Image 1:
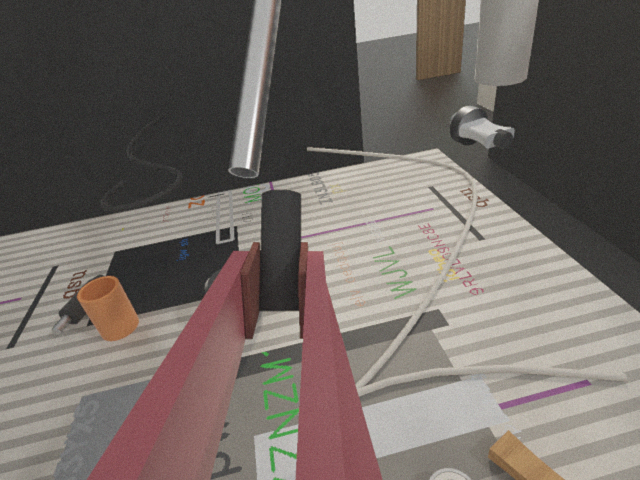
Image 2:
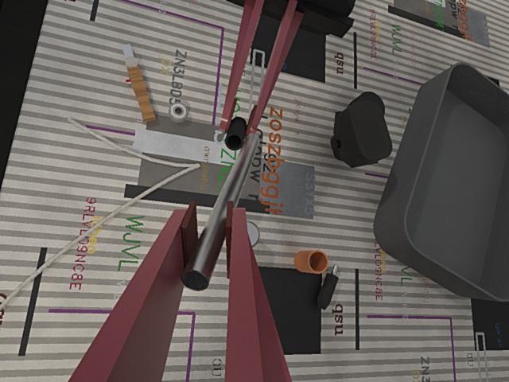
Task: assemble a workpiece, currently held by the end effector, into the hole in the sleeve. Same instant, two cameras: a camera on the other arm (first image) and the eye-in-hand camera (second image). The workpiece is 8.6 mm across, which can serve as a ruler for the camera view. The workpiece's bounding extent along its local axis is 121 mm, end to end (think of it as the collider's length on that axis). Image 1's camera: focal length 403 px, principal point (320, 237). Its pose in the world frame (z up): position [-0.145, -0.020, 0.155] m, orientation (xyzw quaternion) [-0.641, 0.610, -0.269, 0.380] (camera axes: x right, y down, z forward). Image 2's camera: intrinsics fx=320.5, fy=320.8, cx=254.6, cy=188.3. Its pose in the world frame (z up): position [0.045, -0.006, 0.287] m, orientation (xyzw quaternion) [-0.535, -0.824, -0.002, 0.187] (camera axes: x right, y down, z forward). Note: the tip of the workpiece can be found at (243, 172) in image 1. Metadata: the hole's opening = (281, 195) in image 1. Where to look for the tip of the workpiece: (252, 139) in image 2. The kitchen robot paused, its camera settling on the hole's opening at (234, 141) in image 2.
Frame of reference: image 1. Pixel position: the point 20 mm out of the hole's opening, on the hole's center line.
(282, 133)
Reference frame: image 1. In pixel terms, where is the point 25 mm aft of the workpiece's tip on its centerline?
(254, 94)
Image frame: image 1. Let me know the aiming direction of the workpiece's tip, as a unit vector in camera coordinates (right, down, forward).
[-0.09, 0.97, -0.20]
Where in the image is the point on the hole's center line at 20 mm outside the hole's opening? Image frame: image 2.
(231, 154)
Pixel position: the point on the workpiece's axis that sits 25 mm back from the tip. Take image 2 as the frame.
(246, 155)
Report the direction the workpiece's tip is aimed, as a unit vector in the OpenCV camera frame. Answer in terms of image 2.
[0.14, -0.48, 0.87]
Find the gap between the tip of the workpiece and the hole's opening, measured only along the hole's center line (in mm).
4.8
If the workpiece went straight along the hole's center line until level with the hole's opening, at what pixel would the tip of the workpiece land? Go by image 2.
(253, 137)
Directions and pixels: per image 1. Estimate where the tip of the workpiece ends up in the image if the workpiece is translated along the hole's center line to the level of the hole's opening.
(242, 188)
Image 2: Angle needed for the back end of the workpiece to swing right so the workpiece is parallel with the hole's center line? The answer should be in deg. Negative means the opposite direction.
6
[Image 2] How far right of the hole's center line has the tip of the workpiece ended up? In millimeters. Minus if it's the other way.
11.3
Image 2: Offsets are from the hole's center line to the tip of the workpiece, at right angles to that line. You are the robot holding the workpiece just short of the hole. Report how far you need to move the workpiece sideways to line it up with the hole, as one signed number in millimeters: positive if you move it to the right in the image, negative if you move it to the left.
-11.3 mm
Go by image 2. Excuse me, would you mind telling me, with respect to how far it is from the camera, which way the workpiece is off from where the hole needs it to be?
Too near the camera
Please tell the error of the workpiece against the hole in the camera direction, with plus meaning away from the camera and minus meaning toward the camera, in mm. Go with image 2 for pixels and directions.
-5.8 mm
